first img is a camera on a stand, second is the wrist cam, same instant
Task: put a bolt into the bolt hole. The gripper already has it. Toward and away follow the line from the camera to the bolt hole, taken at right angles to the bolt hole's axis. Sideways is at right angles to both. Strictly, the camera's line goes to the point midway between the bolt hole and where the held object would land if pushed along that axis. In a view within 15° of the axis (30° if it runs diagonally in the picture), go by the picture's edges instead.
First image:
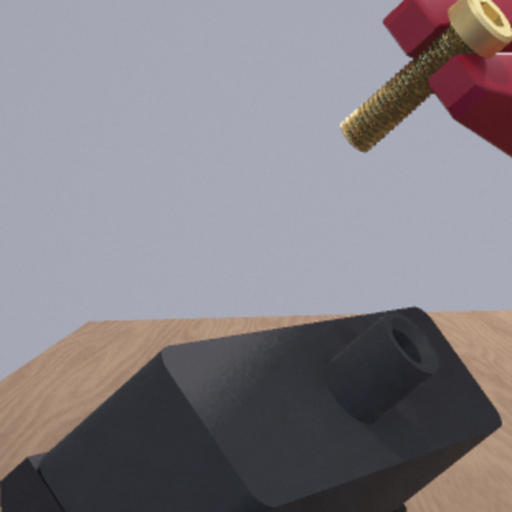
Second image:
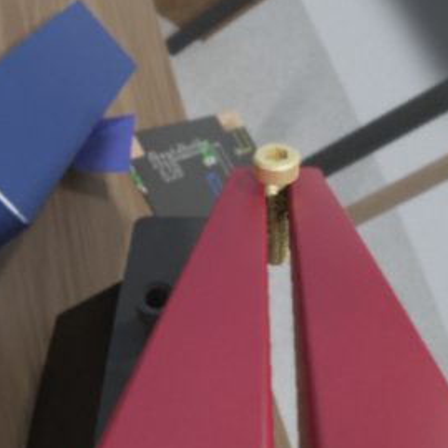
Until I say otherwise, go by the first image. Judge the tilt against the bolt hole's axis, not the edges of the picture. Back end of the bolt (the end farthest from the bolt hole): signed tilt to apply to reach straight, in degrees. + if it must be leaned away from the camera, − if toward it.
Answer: 4°
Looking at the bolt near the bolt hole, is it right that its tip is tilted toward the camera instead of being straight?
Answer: No
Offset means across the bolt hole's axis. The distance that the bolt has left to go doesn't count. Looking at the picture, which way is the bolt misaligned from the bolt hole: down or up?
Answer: Up
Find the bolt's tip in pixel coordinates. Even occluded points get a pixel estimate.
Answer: [354, 137]
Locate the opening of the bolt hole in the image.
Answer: [411, 342]
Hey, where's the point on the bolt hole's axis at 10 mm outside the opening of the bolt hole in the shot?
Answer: [459, 302]
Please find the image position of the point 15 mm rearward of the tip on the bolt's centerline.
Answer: [424, 75]
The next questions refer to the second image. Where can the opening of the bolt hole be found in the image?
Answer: [156, 295]
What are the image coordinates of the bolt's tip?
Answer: [275, 257]
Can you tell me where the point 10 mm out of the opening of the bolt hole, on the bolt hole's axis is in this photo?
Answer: [151, 269]
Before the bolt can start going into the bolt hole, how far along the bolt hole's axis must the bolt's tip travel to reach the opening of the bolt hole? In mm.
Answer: 12.5 mm
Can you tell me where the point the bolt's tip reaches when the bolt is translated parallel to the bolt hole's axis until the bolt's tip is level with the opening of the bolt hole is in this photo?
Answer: [274, 290]
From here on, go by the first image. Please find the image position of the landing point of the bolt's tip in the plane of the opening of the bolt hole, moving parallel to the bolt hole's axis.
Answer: [297, 189]
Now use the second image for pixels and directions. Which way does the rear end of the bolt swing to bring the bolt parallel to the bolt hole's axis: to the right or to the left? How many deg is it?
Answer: 1° right
